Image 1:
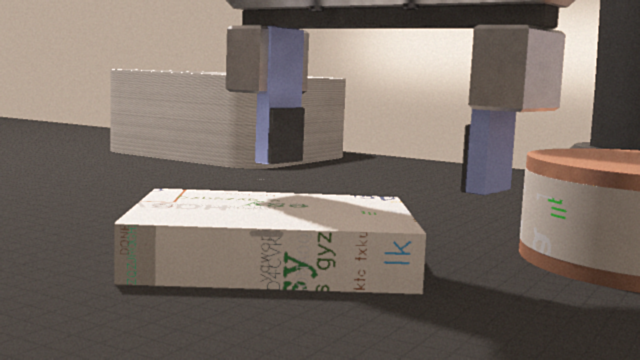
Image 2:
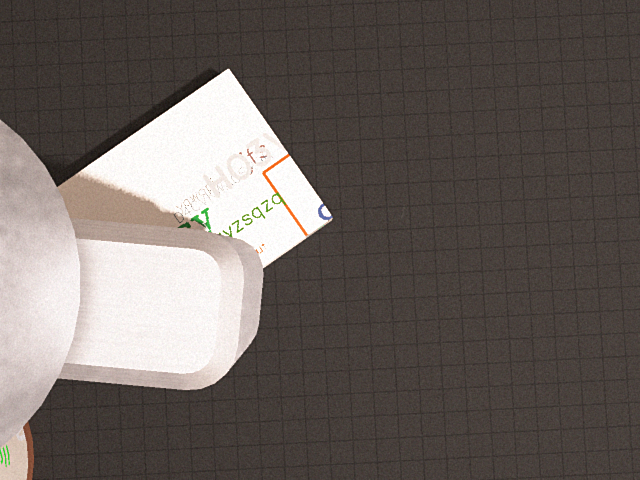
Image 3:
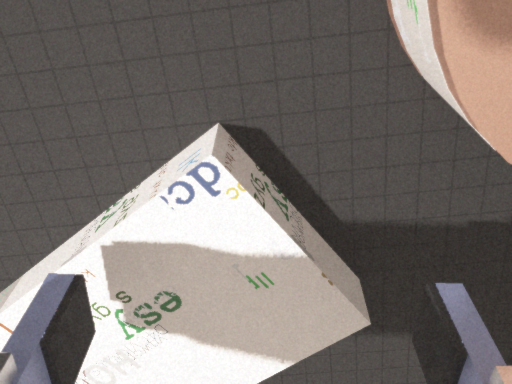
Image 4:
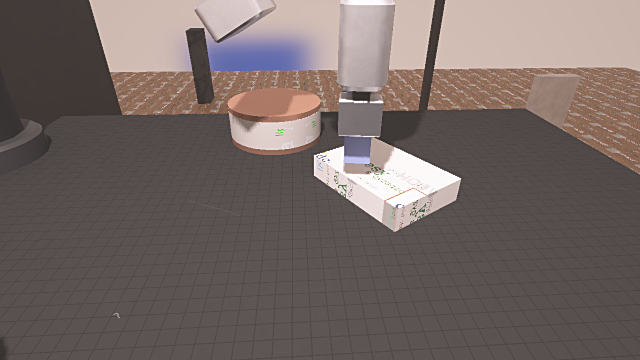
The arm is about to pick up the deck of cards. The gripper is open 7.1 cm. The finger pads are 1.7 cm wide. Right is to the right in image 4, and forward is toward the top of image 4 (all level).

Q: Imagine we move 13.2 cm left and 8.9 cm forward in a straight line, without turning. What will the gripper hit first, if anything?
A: The can
